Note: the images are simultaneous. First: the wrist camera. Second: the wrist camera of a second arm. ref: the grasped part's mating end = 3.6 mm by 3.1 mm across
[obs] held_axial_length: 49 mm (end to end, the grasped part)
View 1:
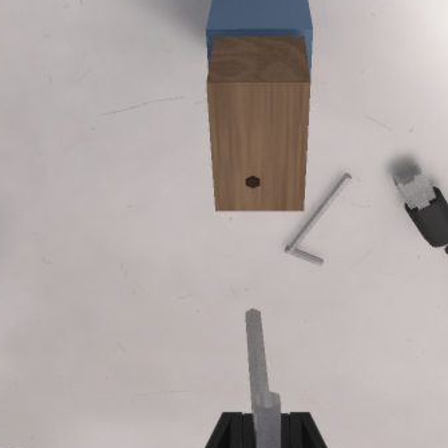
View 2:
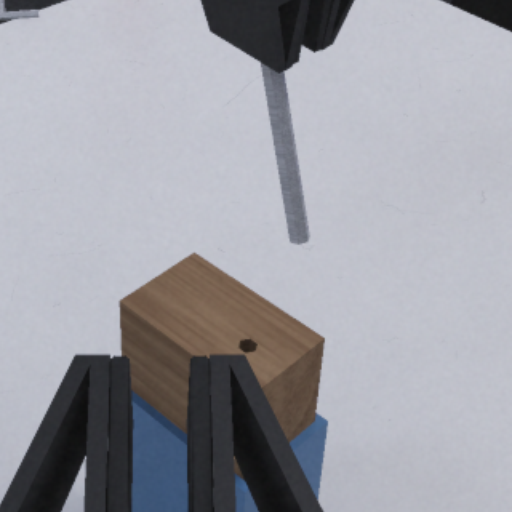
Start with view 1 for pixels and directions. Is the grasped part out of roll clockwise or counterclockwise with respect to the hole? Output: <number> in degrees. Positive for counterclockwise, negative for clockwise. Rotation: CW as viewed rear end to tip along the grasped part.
0
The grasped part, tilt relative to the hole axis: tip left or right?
left
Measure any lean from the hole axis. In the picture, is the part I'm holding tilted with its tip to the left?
Yes
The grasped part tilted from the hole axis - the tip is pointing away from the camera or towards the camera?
away
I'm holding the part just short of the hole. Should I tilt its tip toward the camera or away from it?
Toward the camera.
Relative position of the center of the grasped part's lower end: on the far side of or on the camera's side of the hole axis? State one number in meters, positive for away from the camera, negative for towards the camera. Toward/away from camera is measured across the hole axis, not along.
+0.0096
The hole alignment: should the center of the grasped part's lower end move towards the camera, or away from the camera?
towards
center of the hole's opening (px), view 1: [252, 182]
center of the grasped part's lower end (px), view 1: [252, 315]
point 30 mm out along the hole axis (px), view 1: [250, 278]
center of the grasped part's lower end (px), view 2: [300, 240]
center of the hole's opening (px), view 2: [247, 345]
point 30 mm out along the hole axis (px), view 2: [255, 221]
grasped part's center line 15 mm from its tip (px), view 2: [286, 156]
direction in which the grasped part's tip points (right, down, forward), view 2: [0.19, 0.93, 0.32]
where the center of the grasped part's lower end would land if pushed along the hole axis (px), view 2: [287, 372]
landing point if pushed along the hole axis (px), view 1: [254, 213]
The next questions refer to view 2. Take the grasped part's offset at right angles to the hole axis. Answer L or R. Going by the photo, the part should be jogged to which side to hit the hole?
L
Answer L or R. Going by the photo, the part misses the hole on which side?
R
